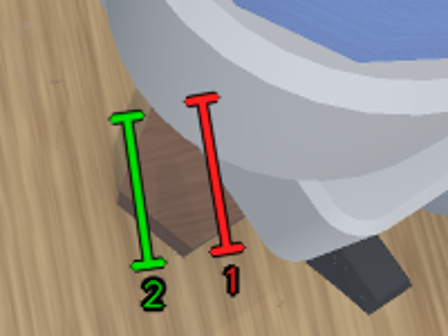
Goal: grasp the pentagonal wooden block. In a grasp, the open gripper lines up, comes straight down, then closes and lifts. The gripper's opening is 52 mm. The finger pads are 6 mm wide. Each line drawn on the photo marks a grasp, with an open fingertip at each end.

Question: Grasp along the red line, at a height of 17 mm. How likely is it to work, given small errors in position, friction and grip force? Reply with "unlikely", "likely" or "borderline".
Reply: likely
